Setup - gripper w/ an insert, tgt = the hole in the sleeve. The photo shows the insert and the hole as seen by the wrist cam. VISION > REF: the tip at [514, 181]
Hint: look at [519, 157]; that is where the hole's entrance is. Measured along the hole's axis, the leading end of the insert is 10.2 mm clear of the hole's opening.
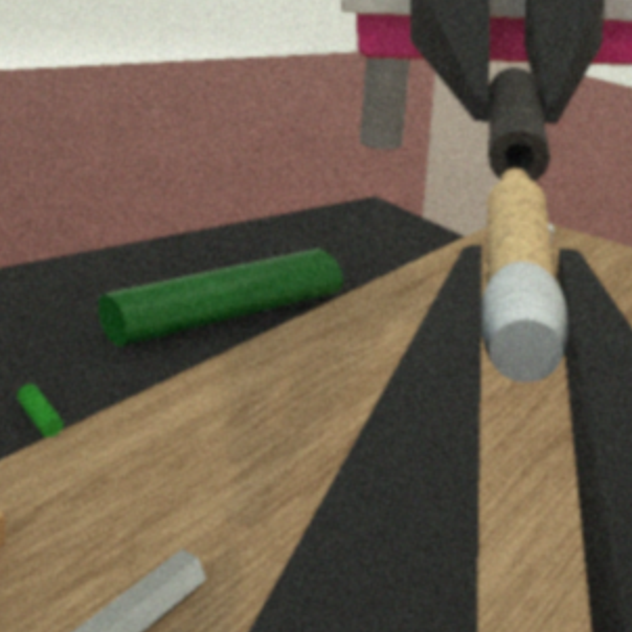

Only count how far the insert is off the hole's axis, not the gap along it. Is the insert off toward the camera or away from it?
away
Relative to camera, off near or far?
Far
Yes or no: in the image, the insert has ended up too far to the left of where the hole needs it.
Yes
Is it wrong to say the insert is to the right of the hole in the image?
Yes
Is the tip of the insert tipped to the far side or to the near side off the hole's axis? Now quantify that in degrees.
0 deg
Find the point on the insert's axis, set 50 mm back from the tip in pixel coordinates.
[524, 324]
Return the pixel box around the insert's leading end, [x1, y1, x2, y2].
[500, 168, 529, 194]
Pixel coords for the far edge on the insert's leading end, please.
[515, 195]
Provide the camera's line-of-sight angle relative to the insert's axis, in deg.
24 deg
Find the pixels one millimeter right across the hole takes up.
4.9
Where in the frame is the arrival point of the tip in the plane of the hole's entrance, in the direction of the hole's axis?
[513, 161]
